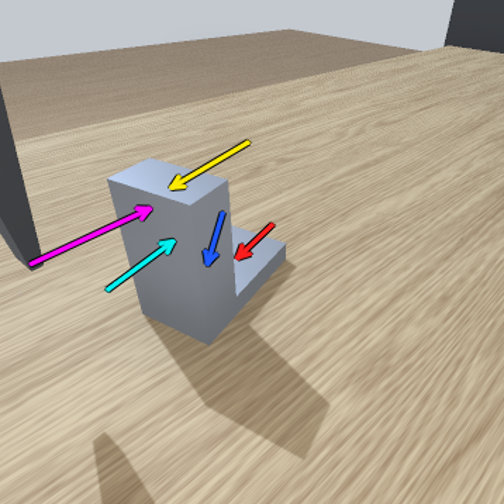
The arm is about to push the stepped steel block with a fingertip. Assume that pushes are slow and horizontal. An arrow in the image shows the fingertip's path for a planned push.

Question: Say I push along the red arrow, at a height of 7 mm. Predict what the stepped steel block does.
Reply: It slides along with almost no turn.
